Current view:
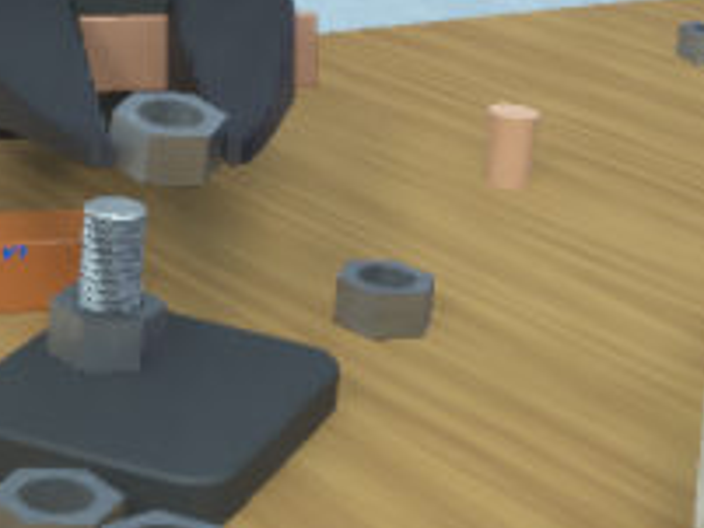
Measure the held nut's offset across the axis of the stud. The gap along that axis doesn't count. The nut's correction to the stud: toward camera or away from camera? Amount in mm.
Toward camera, 5 mm.
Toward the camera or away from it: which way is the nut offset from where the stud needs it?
Away
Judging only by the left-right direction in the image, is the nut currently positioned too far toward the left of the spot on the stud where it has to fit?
No
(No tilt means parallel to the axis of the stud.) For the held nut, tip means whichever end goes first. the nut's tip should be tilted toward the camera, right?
yes
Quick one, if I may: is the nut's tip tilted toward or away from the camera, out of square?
Away
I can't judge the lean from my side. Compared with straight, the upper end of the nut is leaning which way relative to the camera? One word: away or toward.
toward
